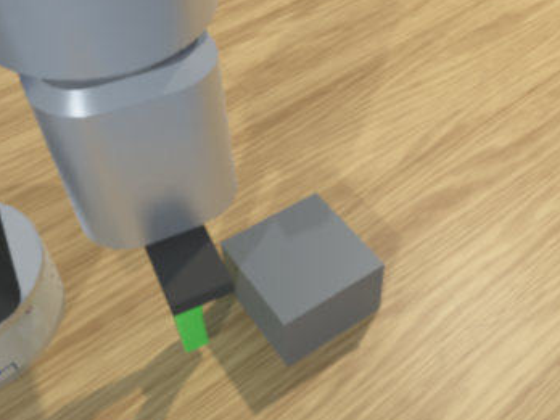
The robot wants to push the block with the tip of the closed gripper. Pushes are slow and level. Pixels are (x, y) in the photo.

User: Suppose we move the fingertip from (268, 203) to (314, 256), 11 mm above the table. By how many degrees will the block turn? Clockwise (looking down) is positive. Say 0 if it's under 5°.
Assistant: 23
